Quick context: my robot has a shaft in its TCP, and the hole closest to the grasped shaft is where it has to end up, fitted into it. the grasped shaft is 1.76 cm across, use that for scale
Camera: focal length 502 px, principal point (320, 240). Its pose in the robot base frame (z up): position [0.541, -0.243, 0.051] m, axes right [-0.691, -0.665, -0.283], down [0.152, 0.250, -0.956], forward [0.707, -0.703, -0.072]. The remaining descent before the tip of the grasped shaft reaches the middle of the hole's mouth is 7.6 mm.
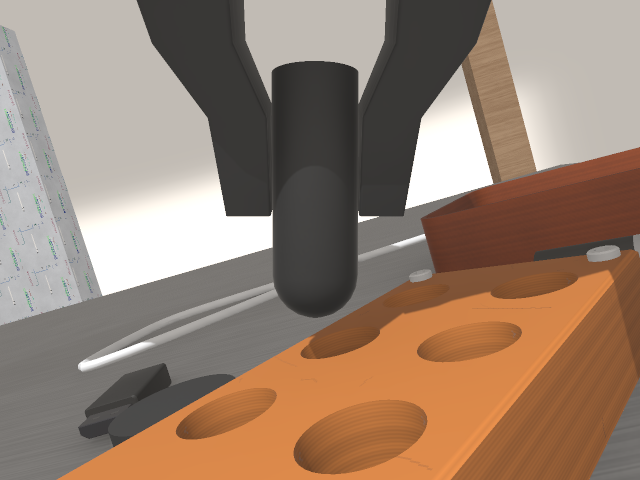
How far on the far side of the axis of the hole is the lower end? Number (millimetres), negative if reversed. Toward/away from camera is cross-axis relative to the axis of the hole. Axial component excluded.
-2.9
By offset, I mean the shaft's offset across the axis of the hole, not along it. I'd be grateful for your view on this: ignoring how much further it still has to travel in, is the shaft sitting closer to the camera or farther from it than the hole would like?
closer
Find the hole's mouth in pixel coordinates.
(340, 341)
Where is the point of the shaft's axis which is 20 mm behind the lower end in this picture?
(315, 220)
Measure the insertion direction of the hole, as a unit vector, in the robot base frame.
[0.00, 0.00, -1.00]
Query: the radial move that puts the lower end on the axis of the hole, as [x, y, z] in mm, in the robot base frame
[-0.3, -4.5, 0.0]
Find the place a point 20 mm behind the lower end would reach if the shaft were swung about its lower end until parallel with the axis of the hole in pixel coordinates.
(287, 224)
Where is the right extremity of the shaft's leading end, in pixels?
(323, 315)
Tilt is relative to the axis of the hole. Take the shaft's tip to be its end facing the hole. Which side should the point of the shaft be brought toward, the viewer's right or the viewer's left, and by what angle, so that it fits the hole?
The viewer's right, 16°
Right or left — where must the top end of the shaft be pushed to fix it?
It must be pushed to the left.
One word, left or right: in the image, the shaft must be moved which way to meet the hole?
right
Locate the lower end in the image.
(315, 316)
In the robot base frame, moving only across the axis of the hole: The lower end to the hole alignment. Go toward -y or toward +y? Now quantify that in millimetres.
4.5 mm -y
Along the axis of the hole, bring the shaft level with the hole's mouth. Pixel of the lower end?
(325, 350)
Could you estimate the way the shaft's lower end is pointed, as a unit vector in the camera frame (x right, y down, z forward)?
[0.00, 1.00, 0.06]
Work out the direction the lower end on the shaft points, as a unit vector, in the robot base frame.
[0.19, 0.21, -0.96]
